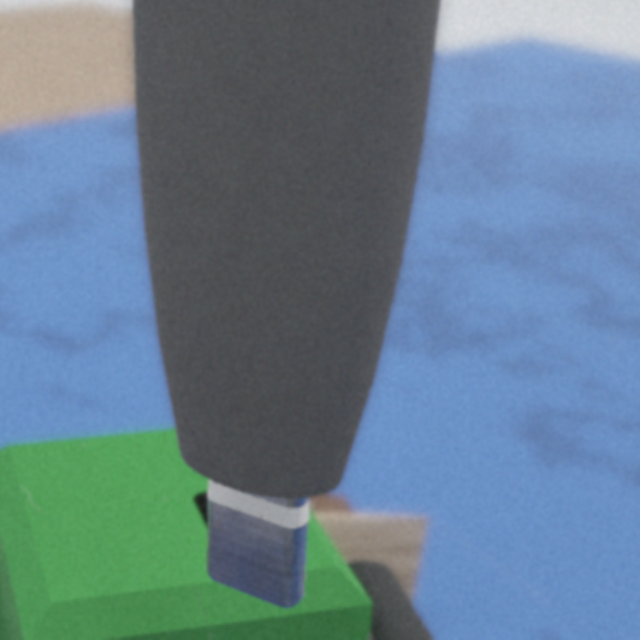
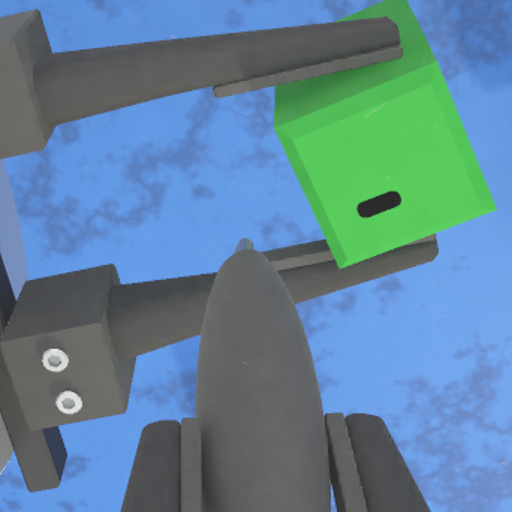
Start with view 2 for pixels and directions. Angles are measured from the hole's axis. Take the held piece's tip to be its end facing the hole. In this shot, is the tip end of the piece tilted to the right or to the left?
It's tilted to the left.

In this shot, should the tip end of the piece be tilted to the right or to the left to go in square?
It should be tilted to the right.

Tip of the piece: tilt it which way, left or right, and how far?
5° to the right

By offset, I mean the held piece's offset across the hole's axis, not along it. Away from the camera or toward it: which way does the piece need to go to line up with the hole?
toward

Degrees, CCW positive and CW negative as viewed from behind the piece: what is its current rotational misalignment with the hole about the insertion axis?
41°

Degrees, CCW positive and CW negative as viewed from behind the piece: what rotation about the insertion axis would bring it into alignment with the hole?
-41°

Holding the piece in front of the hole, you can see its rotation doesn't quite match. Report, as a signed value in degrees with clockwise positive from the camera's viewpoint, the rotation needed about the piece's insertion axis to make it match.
+41 degrees

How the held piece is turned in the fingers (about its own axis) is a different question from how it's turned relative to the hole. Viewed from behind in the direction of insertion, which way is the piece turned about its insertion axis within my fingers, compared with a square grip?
Clockwise

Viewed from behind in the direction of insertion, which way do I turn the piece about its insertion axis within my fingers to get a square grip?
Anticlockwise

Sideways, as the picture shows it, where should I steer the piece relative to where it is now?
Further right
